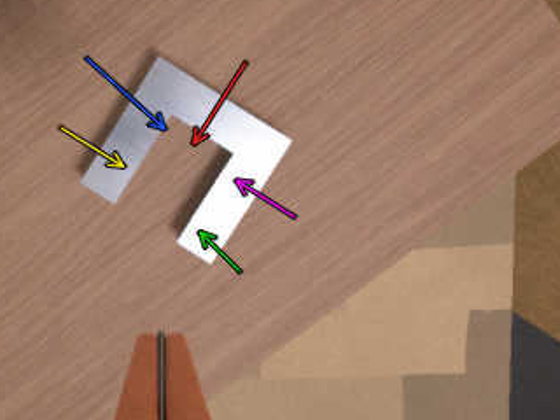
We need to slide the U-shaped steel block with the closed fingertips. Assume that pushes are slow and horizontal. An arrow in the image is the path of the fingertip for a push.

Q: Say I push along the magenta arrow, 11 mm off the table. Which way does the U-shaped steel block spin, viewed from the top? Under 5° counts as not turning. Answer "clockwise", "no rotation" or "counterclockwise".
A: no rotation
